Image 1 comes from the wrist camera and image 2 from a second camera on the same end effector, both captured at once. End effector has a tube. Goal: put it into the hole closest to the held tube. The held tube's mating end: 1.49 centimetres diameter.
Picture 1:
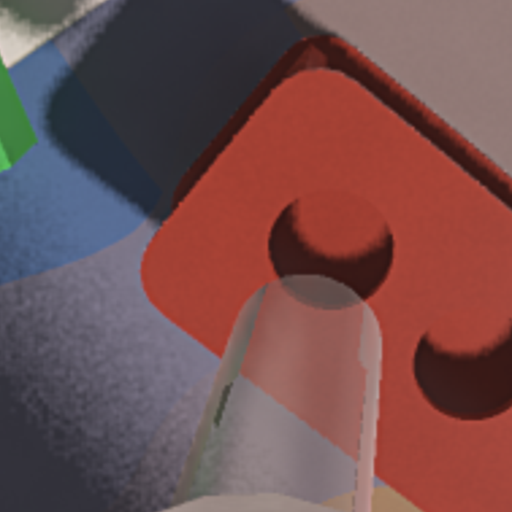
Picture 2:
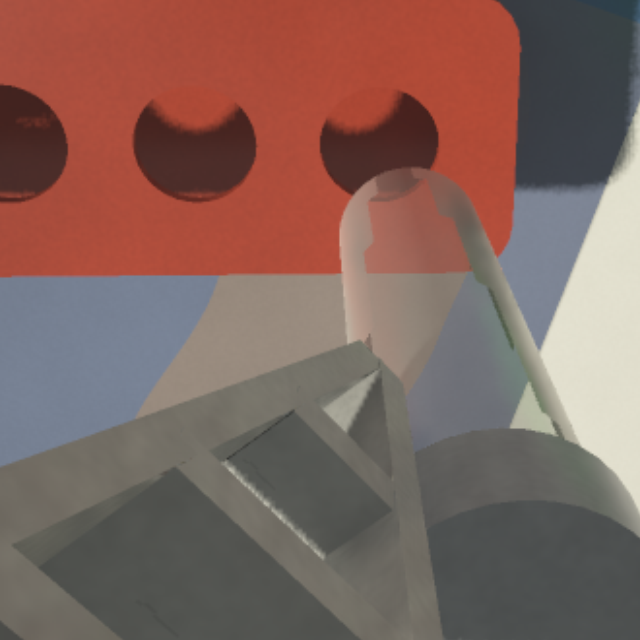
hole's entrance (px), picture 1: [330, 250]
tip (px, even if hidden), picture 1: [307, 341]
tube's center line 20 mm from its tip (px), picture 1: [289, 427]
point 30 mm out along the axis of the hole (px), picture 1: [328, 333]
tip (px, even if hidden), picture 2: [409, 232]
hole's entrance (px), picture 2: [379, 145]
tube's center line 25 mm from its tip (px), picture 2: [430, 317]
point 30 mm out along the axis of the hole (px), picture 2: [387, 221]
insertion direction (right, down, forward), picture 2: [-0.10, -0.35, 0.93]
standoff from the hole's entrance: 35 mm
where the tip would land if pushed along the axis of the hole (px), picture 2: [396, 141]
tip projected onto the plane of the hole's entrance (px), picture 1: [314, 242]
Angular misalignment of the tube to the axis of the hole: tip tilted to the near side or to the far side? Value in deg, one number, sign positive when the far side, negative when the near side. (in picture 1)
-1
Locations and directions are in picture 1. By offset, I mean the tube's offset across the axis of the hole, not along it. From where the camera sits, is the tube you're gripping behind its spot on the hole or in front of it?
In front
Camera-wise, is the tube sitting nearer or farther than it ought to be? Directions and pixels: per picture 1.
nearer
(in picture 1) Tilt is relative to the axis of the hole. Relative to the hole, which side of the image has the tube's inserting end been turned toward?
Right
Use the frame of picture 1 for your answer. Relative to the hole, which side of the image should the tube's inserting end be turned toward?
Left
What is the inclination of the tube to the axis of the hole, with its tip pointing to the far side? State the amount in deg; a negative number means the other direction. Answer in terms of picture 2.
3
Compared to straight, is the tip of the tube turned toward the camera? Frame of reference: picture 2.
No
